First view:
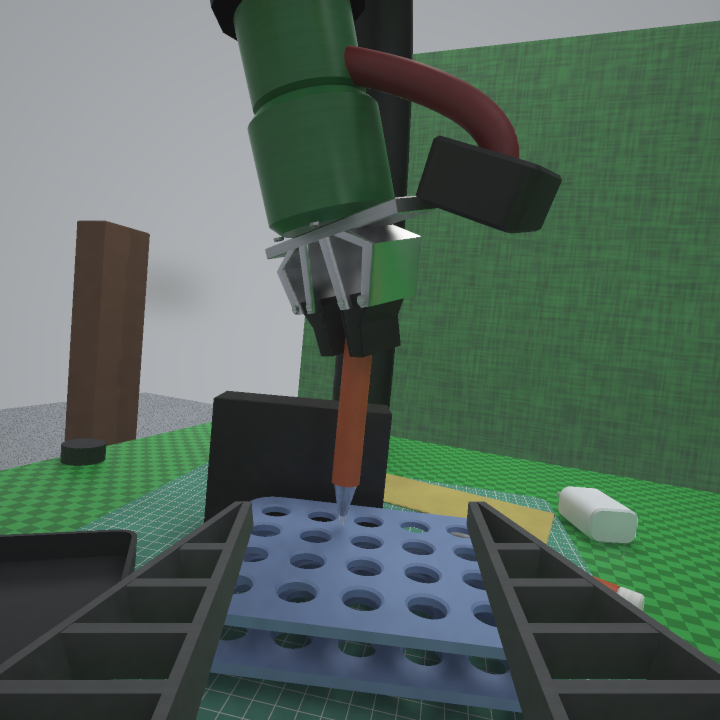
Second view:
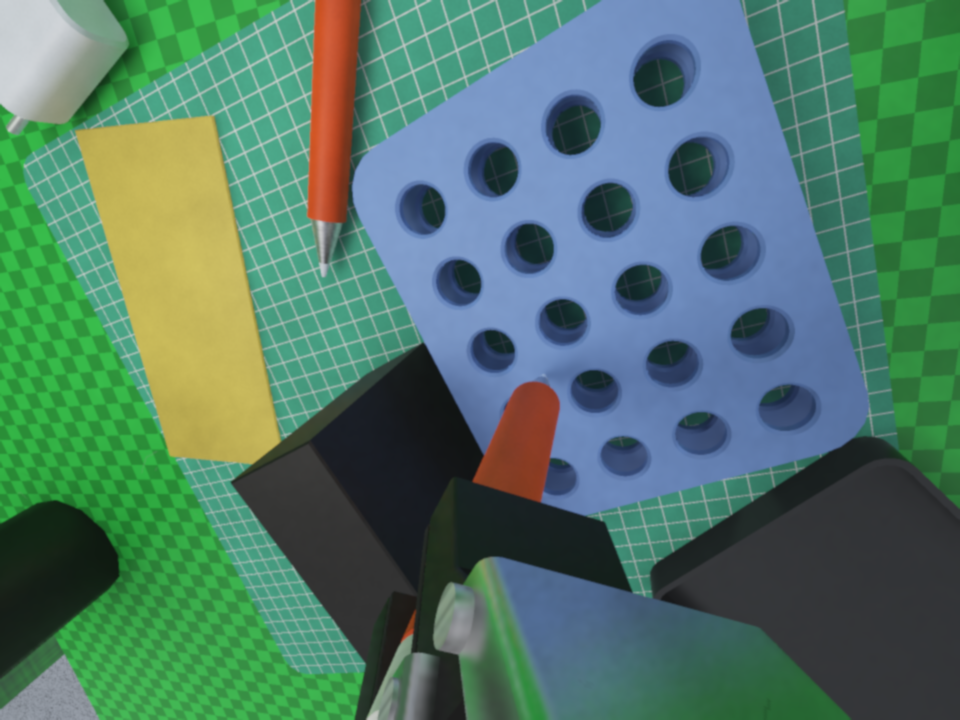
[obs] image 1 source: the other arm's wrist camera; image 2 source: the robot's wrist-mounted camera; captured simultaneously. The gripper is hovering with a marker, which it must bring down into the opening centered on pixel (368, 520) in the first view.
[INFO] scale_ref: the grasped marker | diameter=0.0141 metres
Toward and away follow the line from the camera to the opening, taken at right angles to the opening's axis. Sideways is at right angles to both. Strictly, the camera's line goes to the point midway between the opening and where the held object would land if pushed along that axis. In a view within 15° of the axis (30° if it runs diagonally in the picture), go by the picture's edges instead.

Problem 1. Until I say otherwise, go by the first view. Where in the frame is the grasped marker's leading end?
[341, 525]

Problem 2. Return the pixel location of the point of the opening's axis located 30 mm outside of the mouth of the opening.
[373, 465]

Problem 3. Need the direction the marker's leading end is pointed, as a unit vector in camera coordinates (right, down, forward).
[-0.10, 0.99, 0.06]

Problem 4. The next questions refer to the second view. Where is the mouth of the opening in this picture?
[491, 352]

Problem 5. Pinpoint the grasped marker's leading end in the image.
[543, 376]

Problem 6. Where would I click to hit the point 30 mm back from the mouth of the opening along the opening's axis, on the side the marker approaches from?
[468, 387]

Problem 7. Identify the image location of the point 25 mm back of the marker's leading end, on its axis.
[533, 408]

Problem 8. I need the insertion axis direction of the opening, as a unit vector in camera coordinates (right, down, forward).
[0.23, -0.33, 0.91]

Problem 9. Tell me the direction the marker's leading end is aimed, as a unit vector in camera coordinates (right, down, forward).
[0.23, -0.33, 0.91]

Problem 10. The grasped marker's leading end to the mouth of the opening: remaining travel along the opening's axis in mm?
1 mm

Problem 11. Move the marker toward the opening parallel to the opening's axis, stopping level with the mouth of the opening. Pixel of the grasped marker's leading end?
[544, 375]

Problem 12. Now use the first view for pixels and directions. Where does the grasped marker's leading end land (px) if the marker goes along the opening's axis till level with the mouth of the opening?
[341, 527]

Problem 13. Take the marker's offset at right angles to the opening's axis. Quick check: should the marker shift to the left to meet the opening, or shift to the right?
It should shift to the right.

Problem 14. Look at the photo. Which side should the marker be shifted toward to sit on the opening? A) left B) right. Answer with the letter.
B

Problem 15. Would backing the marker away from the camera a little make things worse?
No

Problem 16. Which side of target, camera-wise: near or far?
Near.
